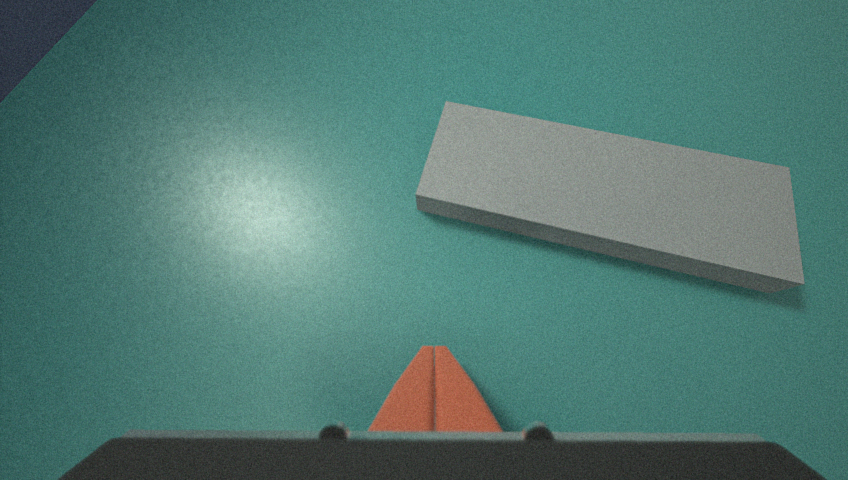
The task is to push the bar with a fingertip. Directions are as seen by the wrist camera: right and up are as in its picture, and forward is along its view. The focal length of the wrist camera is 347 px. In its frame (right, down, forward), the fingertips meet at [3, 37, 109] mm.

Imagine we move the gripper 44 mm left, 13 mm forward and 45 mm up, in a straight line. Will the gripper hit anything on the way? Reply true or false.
false

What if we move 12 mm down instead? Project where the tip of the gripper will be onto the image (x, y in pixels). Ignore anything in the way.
[434, 394]

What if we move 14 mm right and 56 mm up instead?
[479, 179]
